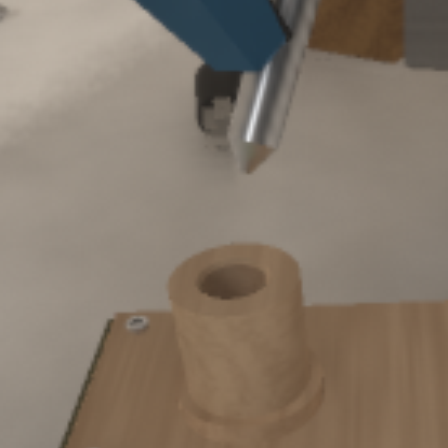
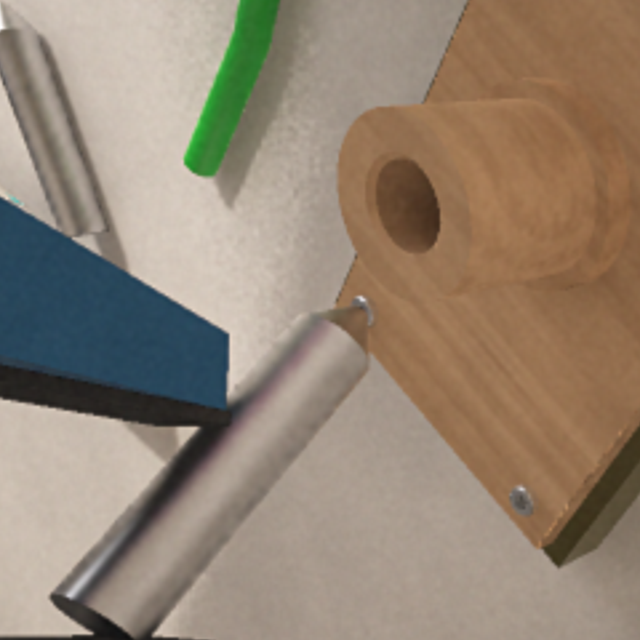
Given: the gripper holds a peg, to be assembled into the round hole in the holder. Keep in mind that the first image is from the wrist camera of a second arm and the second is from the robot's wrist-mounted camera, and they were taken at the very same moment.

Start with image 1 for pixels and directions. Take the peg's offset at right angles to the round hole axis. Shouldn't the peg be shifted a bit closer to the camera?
Yes
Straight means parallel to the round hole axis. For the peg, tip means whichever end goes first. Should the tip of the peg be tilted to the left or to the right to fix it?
The tip should be tilted to the right.
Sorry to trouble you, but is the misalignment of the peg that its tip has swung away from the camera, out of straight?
No
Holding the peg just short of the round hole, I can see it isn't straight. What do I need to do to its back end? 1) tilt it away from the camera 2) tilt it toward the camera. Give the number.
2
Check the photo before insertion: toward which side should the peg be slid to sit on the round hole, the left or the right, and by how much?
The left, 3.9 mm
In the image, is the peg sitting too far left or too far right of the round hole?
Right
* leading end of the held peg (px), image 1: [244, 172]
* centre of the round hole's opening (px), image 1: [233, 277]
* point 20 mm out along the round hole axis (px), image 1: [215, 156]
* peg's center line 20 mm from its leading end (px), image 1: [281, 36]
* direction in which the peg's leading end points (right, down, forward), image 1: [-0.26, 0.92, 0.28]
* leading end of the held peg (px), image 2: [360, 312]
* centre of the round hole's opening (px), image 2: [402, 208]
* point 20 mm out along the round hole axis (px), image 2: [233, 232]
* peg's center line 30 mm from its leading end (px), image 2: [161, 545]
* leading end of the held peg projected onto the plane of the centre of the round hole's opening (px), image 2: [454, 291]
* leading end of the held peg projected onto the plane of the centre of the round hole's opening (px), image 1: [254, 242]
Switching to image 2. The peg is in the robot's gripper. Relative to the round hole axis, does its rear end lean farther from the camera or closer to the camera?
farther
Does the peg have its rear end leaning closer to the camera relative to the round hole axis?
no
